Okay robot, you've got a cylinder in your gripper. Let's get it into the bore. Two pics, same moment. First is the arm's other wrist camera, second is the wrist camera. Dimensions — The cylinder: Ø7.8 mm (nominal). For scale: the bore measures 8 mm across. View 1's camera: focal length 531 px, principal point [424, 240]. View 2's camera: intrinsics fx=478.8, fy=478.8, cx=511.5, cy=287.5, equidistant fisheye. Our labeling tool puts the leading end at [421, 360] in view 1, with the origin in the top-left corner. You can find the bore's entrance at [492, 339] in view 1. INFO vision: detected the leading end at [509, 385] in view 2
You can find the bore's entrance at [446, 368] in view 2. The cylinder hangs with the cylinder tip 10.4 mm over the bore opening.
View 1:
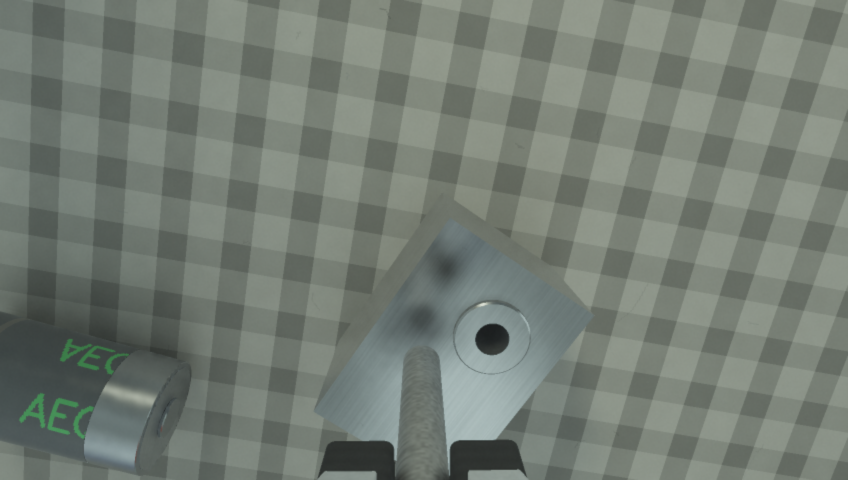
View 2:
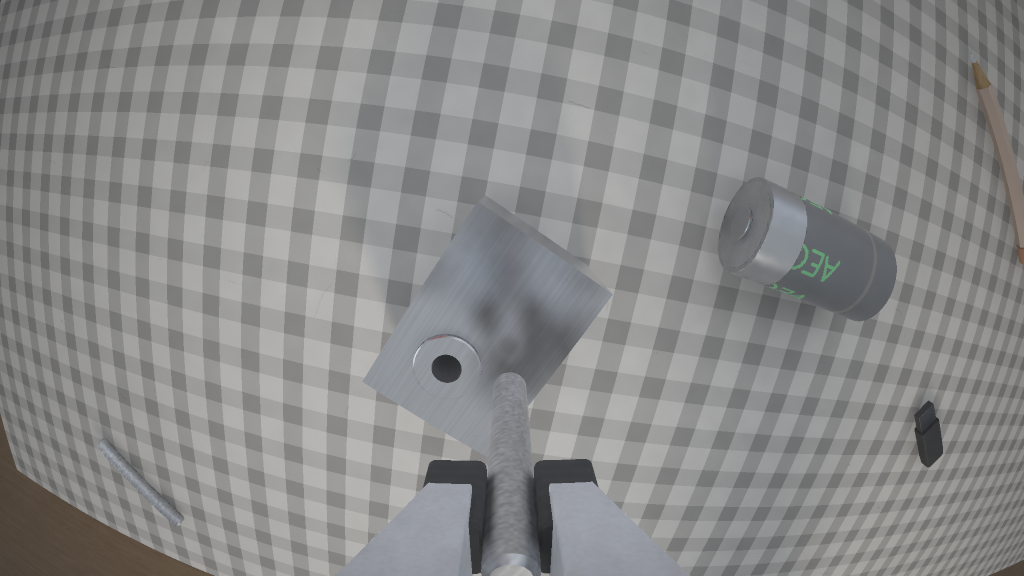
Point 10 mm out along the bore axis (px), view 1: [498, 358]
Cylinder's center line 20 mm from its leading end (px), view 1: [421, 410]
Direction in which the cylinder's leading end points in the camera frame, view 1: [-0.01, -0.23, 0.97]
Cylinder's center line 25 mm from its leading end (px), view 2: [510, 439]
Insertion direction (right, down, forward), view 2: [-0.01, -0.23, 0.97]
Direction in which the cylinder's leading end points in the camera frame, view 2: [-0.01, -0.23, 0.97]
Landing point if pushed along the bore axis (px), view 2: [509, 368]
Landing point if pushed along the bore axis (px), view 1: [421, 340]
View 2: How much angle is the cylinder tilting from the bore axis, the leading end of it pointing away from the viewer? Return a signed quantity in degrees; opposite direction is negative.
0
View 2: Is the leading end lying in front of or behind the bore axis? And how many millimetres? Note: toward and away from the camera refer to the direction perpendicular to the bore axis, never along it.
In front, 2.8 mm
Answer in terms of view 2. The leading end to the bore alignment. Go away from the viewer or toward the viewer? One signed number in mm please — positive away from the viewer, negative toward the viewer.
2.8
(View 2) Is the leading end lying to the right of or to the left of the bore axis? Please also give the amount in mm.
Right, 16.2 mm
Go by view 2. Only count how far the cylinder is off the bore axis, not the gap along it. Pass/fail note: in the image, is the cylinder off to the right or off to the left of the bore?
Off to the right
